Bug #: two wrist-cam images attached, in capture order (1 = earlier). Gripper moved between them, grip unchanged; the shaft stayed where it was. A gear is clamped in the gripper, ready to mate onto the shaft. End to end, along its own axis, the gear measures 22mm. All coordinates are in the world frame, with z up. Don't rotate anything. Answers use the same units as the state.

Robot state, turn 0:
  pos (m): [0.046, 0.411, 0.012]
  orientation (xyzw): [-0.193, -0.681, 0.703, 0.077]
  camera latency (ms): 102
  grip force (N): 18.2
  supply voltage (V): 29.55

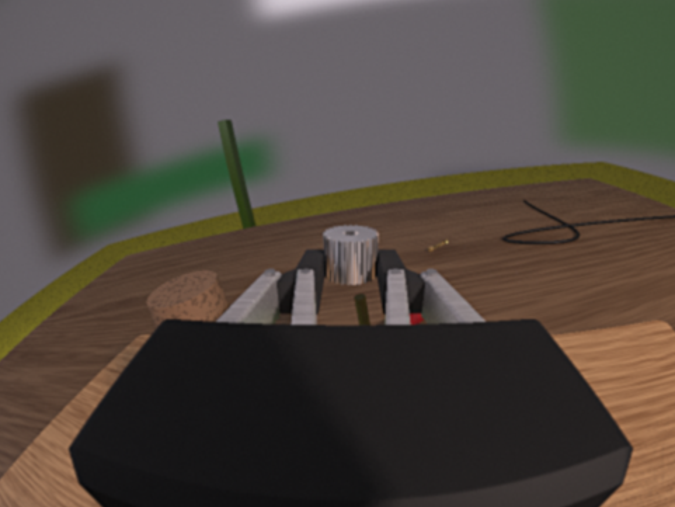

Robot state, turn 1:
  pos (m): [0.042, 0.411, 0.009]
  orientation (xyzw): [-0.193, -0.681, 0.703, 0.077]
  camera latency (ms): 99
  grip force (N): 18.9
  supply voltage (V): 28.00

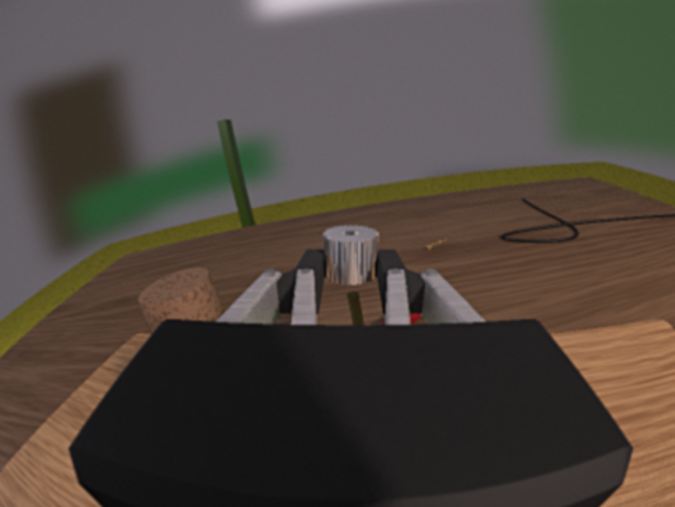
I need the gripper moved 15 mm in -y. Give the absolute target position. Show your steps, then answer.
Now at [0.042, 0.411, 0.009]
Move by [0.000, -0.015, 0.000]
x: 0.042 + 0.000 = 0.042
y: 0.411 - 0.015 = 0.396
z: 0.009 + 0.000 = 0.009
Answer: [0.042, 0.396, 0.009]
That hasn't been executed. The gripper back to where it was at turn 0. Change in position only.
[0.004, 0.000, 0.003]
